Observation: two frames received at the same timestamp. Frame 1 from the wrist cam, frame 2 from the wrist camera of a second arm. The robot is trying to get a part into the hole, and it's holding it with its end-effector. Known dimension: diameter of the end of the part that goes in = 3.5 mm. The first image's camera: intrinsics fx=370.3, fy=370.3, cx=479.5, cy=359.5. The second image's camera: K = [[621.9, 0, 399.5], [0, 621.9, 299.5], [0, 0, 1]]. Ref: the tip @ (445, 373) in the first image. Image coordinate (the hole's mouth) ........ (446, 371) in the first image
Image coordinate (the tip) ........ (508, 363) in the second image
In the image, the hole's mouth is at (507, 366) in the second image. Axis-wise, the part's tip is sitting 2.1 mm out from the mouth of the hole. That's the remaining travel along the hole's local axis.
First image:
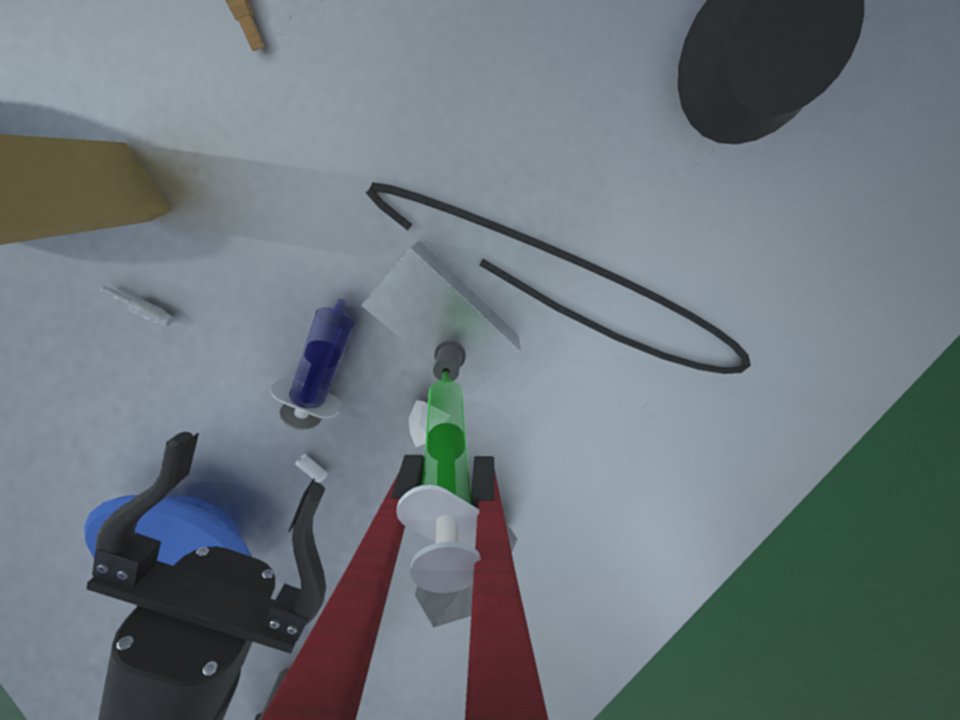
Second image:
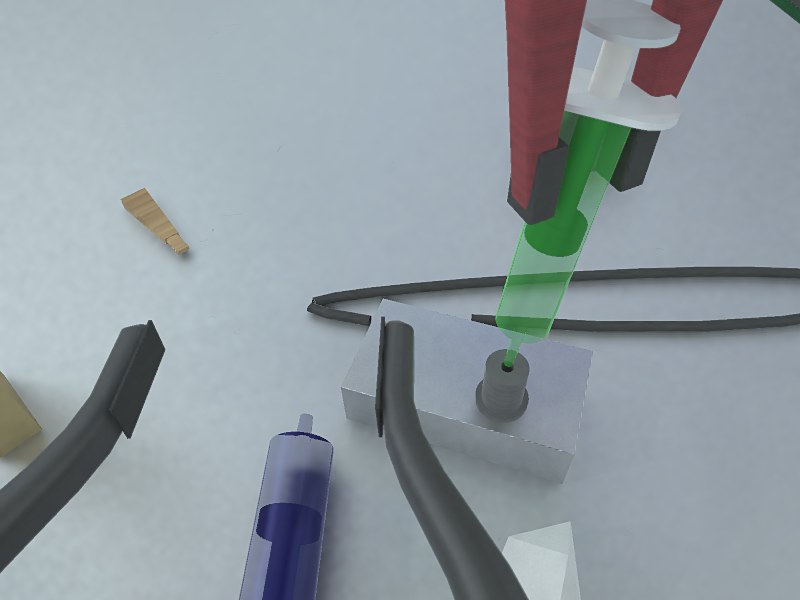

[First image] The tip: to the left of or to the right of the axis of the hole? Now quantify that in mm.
0.0 mm
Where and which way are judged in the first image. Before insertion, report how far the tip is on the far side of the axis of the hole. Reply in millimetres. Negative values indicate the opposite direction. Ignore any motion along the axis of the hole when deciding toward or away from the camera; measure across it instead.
0.1
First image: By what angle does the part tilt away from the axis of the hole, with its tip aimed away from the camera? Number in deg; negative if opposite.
2
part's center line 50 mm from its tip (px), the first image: (445, 435)
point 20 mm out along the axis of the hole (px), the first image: (440, 392)
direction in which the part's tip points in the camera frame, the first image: [-0.09, -0.46, 0.89]
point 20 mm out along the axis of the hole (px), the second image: (514, 327)
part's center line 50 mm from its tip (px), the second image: (551, 240)
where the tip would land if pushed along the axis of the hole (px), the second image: (507, 367)
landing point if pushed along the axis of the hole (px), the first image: (446, 371)
